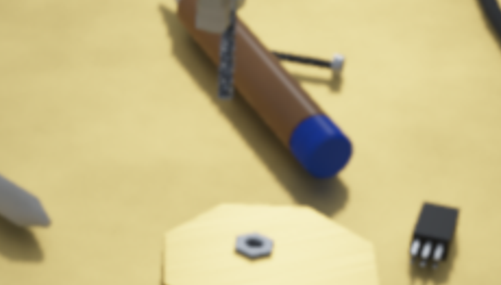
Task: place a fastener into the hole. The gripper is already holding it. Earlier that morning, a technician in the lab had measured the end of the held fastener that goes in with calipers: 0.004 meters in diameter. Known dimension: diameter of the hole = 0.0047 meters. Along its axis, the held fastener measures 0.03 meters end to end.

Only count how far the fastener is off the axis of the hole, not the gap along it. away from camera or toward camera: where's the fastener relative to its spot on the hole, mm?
away from camera, 2.6 mm

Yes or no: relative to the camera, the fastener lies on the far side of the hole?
Yes

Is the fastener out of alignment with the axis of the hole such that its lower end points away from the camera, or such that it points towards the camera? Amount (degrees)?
9° towards
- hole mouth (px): [254, 242]
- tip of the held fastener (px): [224, 97]
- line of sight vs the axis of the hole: 56°
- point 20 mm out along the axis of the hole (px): [260, 182]
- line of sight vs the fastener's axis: 69°
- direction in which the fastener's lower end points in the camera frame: [-0.01, 0.90, 0.43]
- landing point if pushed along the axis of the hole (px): [212, 233]
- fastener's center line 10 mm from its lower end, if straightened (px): [227, 65]
